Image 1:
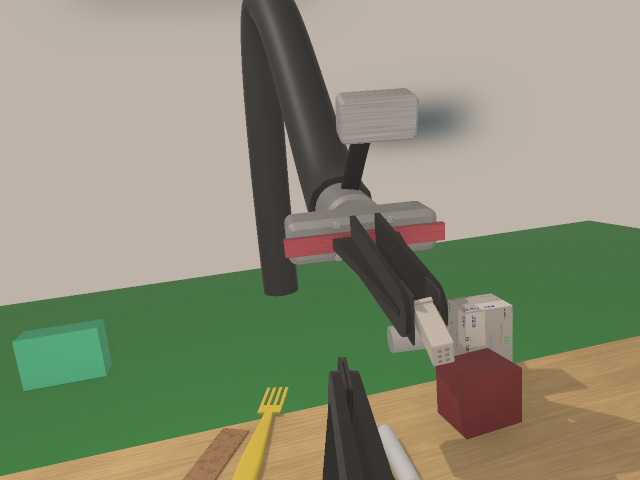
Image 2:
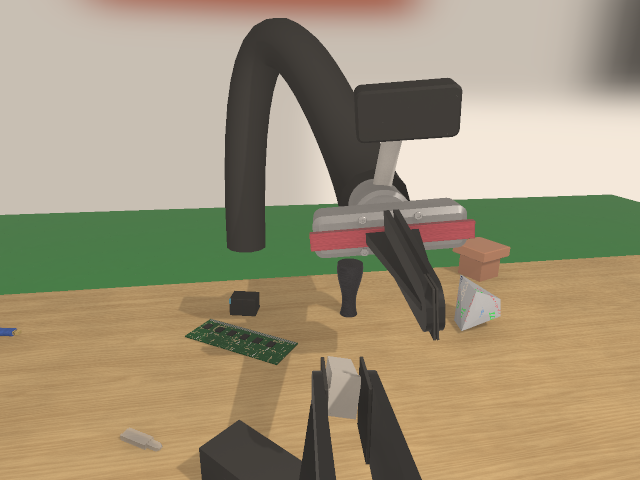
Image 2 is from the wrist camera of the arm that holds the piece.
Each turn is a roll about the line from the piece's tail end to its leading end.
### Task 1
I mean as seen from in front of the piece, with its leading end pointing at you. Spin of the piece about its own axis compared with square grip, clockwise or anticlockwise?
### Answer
Anticlockwise
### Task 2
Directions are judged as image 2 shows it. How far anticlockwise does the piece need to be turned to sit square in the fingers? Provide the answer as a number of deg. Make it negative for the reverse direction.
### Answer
8
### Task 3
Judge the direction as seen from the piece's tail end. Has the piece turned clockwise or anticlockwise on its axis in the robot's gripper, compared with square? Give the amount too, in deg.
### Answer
8° clockwise
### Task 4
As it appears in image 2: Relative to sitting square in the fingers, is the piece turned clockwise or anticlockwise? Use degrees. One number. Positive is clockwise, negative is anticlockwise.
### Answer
8
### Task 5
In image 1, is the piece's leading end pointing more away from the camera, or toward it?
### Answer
Toward
